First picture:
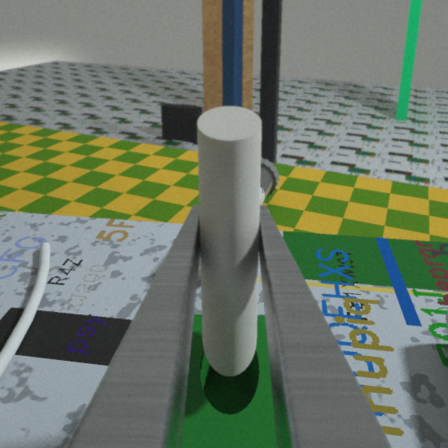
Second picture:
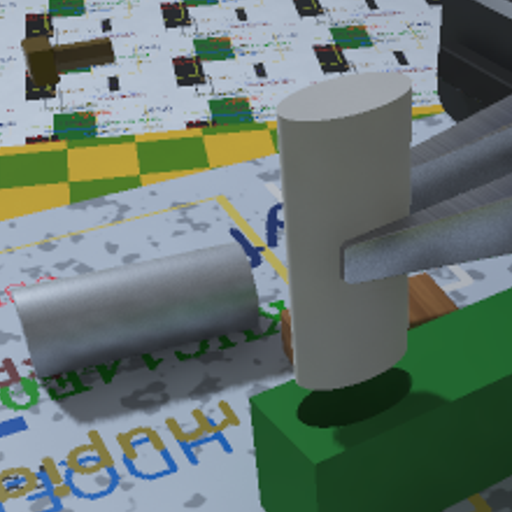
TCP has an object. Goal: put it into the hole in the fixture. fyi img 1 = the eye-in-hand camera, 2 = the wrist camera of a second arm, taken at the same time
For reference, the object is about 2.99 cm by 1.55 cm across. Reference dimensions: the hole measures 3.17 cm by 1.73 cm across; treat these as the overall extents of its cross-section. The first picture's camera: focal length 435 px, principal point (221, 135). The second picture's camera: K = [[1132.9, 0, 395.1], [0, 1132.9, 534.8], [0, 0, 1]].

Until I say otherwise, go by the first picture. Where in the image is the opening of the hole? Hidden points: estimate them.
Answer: (229, 365)
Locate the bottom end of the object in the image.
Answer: (229, 333)
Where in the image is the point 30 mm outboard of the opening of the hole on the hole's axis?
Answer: (229, 278)
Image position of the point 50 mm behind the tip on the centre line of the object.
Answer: (229, 172)
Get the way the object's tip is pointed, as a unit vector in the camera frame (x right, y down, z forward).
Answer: [0.01, 0.95, 0.31]
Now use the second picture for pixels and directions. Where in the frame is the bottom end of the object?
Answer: (352, 361)
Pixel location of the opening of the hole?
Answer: (355, 396)
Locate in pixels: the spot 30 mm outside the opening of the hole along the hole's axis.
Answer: (353, 289)
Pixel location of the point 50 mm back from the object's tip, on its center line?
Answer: (347, 160)
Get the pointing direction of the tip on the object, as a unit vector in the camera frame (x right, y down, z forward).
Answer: [-0.01, 0.70, 0.72]
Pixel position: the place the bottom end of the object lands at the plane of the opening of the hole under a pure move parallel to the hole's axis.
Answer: (352, 397)
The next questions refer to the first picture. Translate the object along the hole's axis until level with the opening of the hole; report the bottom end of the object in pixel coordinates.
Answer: (229, 362)
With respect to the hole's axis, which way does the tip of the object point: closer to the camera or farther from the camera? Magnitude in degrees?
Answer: 0°
